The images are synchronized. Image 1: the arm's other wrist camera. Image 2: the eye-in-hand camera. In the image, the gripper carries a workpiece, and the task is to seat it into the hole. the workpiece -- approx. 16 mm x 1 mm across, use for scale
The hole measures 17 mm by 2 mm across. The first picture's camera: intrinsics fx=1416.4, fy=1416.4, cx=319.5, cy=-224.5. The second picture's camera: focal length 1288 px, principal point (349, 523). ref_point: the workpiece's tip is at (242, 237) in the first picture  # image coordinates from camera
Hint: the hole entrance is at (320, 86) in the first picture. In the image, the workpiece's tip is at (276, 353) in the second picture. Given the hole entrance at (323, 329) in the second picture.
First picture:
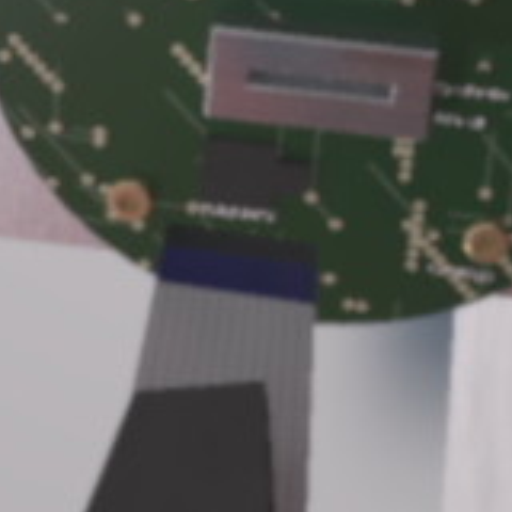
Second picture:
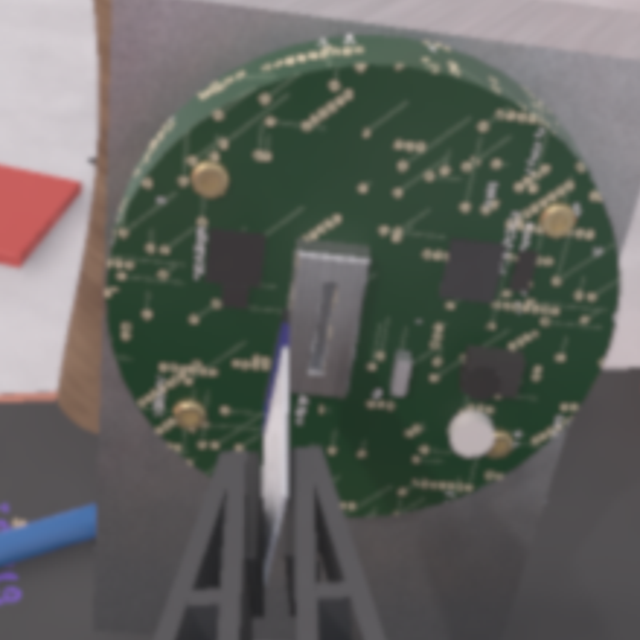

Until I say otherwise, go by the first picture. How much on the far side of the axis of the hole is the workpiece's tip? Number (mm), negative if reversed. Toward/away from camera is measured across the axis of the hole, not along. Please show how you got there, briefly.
The first picture: tip at (242, 237), hole at (320, 86)
The second picture: tip at (276, 353), hole at (323, 329)
Let g be the gap along the axis, d the offset away from the first picture's camera, and s the offset to the right in the first picture
s ≈ -5.9 mm
In the first picture it looks 16.5 mm out along the axis: 0.46 g + 0.89 d + 0.03 s = 16.5
In the second picture it looks 3.2 mm out along the axis: 0.52 g - 0.2 d + 0.83 s = 3.2
Solving: g = 19.0 mm, d = 8.9 mm
=> 8.9

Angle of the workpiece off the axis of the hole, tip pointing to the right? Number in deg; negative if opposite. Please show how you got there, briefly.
Tip at (242, 237)
20 mm back along its center line: (226, 364)
If it were straight, that would be at (218, 361)
The difference has a component of 8.4 px to the right
At about 10.83 px/mm, that's 8.4 / 10.83 = 0.8 mm
Its tail end leans asin(0.8 / 20) = 2° that way, so its tip points to the left
=> -2

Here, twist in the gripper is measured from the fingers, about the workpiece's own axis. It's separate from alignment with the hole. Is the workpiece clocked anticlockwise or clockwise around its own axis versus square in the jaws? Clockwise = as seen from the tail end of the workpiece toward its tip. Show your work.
Across its tip, its midline runs from (167, 225) to (316, 248)
Square in the fingers, that would run from (167, 242) to (317, 231)
So it's rolled about 14° clockwise
=> Clockwise

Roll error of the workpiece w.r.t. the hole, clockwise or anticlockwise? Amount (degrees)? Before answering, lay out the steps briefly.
Across its tip, its midline runs from (167, 225) to (316, 248)
Matched to the hole, that would run from (166, 229) to (317, 244)
So it's rolled about 3° clockwise
=> Clockwise, 3°

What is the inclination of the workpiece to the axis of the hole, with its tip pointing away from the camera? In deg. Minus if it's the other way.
-1
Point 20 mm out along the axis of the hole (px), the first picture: (309, 176)
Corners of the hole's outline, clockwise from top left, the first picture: (248, 70), (392, 86), (391, 101), (247, 85)
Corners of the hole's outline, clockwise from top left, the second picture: (324, 283), (336, 284), (322, 372), (310, 371)
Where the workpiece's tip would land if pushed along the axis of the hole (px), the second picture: (276, 289)
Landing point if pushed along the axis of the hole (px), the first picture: (259, 144)

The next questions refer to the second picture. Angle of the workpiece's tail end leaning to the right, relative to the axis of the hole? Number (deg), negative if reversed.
-1
